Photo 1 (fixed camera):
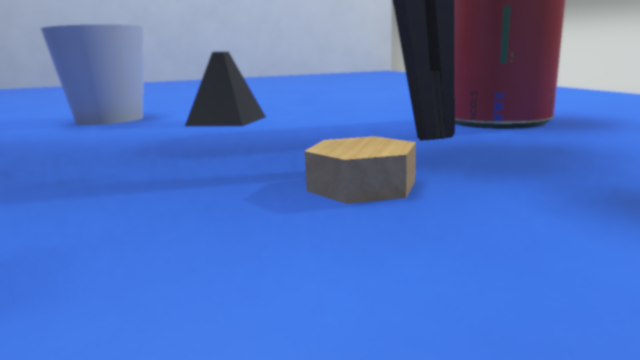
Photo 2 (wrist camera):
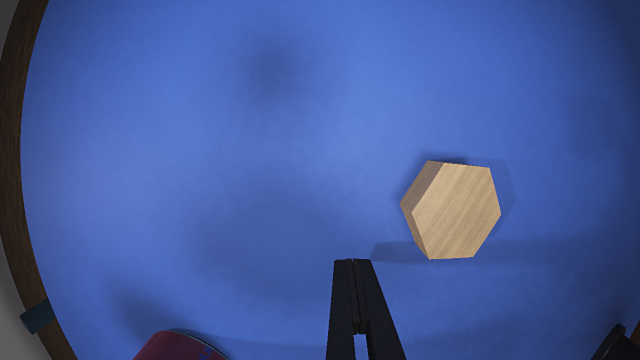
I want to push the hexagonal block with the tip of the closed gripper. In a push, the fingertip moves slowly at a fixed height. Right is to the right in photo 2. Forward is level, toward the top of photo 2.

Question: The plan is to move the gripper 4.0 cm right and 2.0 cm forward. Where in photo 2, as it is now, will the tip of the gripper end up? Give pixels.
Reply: (453, 212)

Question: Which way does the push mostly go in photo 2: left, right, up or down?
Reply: right

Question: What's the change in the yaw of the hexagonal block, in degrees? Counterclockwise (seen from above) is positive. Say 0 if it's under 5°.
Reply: 0
